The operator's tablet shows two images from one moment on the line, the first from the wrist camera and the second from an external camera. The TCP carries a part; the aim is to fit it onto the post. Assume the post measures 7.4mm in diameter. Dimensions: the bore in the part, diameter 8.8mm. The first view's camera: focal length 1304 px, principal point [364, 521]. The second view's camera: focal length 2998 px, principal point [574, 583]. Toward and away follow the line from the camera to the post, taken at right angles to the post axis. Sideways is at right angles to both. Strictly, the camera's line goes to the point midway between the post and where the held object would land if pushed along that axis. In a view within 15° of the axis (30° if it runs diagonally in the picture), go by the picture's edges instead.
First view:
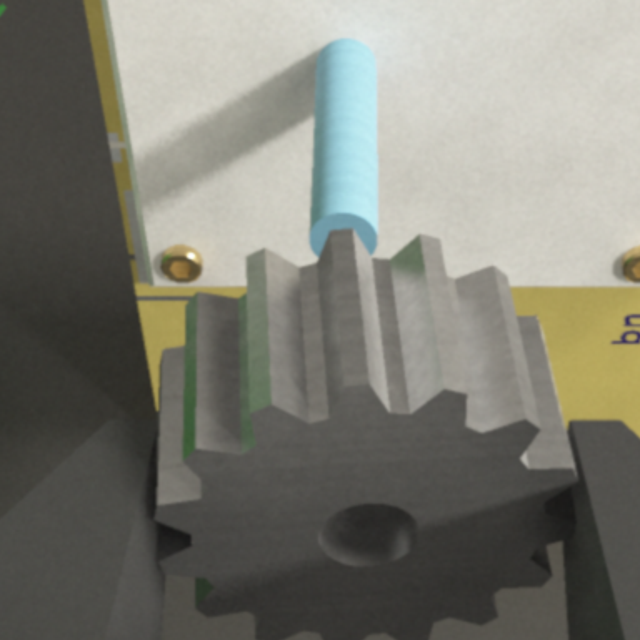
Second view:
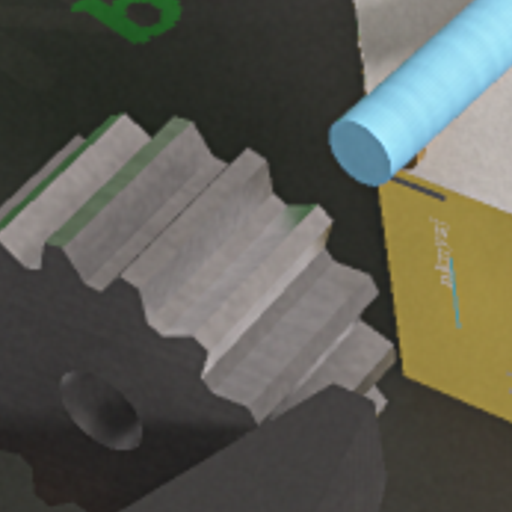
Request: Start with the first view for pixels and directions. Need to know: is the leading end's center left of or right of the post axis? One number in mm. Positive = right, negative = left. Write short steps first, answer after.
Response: Leading end at [354, 383], post at [343, 240]
Gap along the axis ≈ 22.3 mm
Pushed straight on, it lands at [355, 234]
Its miss has a component of 11.8 px right
Scale that way ≈ 9.39 px/mm
Offset = 11.8 / 9.39 = 1.3 mm
Final answer: +1.3
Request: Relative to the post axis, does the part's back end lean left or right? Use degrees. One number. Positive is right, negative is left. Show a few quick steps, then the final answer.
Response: Leading end at [354, 383]
10 mm back along its center line: [361, 461]
If it were straight, that would be at [353, 461]
The difference has a component of 8.2 px right
At about 11.03 px/mm, that's 8.2 / 11.03 = 0.7 mm
Its back end leans asin(0.7 / 10) = 4° that way, so its leading end points left
Final answer: +4
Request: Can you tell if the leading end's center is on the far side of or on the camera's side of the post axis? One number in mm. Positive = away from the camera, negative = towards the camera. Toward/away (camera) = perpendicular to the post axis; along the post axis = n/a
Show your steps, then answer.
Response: The first view: leading end at [354, 383], post at [343, 240]
The second view: leading end at [222, 284], post at [360, 153]
Let g be the gap along the axis, d the offset away from the first view's camera, and s the offset to the right in the first view
s ≈ 1.3 mm
In the first view it looks 13.3 mm out along the axis: 0.63 g + 0.78 d - 0.01 s = 13.3
In the second view it looks 0.5 mm across the axis (down is positive): 0.64 d + 0.77 s = 0.5
Solving: g = 22.1 mm, d = -0.8 mm
Final answer: -0.8
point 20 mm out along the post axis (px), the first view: [341, 372]
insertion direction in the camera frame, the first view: [0.00, -0.78, 0.63]
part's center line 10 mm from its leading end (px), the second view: [158, 350]
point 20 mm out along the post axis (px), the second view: [228, 272]
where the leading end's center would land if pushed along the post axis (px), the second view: [370, 150]
